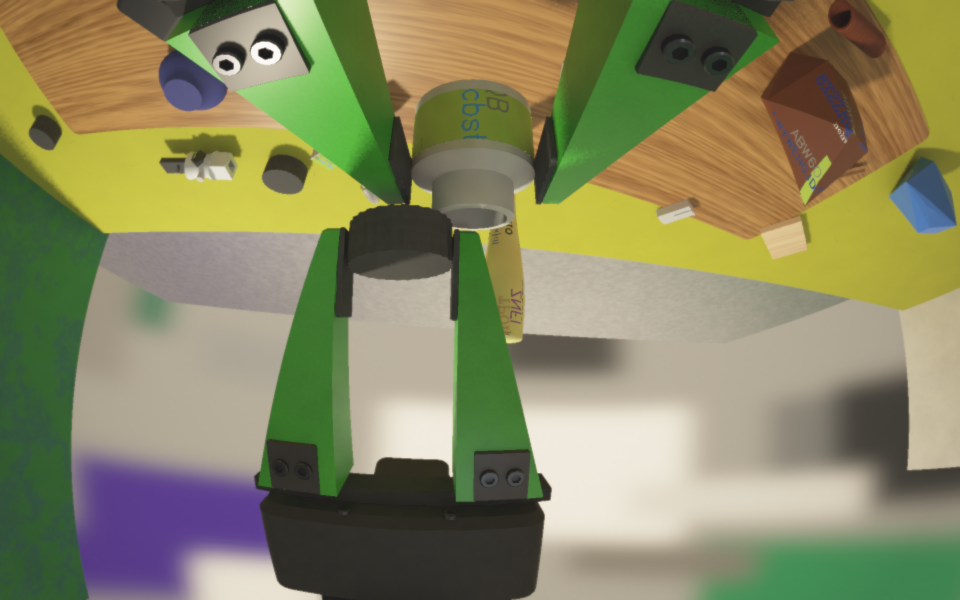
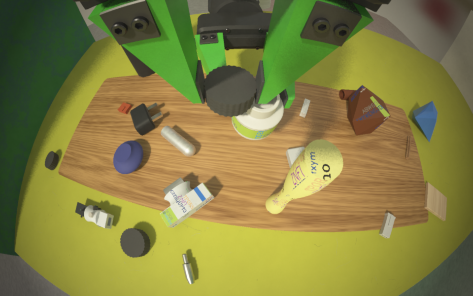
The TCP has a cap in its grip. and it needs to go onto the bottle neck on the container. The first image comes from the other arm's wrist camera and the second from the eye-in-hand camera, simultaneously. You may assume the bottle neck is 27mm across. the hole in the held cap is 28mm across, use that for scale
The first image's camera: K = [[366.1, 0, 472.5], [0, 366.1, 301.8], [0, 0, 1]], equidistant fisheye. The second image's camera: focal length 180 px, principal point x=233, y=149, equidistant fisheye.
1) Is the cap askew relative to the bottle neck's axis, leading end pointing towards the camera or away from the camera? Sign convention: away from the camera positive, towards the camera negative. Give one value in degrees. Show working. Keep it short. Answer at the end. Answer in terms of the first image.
If it were straight, the cap would be seen about 73° from end-on
It's seen about 67° from end-on
Its rear end leans 73 - 67 = 6° towards the camera, so its leading end points away from the camera
Final answer: +6
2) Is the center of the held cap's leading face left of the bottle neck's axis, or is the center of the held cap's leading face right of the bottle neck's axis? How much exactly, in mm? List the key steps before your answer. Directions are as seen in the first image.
Leading end at x=400, y=226, bottle neck at x=473, y=219
Gap along the axis ≈ 2.0 mm
Pushed straight on, it lands at x=401, y=220
Its miss has a component of 72.1 px left
Scale that way ≈ 3.07 px/mm
Offset = 72.1 / 3.07 = 23.5 mm
Final answer: left, 23.5 mm
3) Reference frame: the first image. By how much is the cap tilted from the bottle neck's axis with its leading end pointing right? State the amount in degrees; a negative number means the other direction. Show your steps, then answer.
Leading end at x=400, y=226
10 mm back along its center line: x=400, y=255
If it were straight, that would be at x=399, y=256
The difference has a component of 1.2 px right
At about 3.08 px/mm, that's 1.2 / 3.08 = 0.4 mm
Its rear end leans asin(0.4 / 10) = 2° that way, so its leading end points left
Final answer: -2
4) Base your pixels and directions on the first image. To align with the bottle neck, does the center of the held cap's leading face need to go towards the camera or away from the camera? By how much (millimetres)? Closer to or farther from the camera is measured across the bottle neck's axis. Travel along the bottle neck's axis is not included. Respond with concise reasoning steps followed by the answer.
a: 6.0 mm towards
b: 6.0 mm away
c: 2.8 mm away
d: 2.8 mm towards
The first image: leading end at x=400, y=226, bottle neck at x=473, y=219
The second image: leading end at x=229, y=96, bottle neck at x=262, y=95
Let g be the gap along the axis, d the offset away from the first image's camera, and s the offset to the right in the first image
s ≈ -23.5 mm
In the first image it looks 2.0 mm out along the axis: 0.95 g + 0.31 d + 0.03 s = 2.0
In the second image it looks -7.7 mm out along the axis: 0.56 g - 0.78 d + 0.28 s = -7.7
Solving: g = 1.9 mm, d = 2.8 mm
Final answer: d
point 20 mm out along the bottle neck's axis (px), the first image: x=473, y=280
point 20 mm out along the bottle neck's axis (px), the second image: x=267, y=79
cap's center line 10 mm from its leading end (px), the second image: x=230, y=87
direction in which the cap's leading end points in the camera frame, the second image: [-0.07, 0.35, 0.93]
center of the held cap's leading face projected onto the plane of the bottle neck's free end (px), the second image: x=229, y=97
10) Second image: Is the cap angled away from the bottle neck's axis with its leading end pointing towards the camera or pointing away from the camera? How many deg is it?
towards, 6 deg
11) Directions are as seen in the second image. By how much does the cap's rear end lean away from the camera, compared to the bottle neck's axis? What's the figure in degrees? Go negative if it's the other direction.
+6
